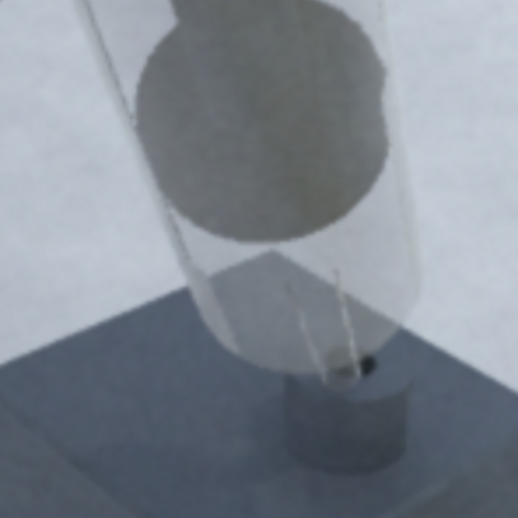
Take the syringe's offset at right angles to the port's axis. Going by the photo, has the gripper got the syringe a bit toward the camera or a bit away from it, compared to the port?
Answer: A bit toward the camera, 5 mm.

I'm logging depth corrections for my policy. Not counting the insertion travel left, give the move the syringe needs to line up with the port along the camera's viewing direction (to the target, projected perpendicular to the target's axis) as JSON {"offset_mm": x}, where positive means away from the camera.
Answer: {"offset_mm": 5}

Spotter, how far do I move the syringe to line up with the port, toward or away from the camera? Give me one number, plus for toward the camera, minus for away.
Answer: -5 mm

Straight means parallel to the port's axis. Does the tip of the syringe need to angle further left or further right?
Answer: Further left

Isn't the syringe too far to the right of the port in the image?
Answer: No

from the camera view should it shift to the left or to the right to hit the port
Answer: to the right

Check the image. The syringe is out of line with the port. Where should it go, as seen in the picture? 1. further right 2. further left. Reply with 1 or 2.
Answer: 1

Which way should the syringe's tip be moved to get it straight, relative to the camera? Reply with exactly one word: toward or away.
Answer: toward
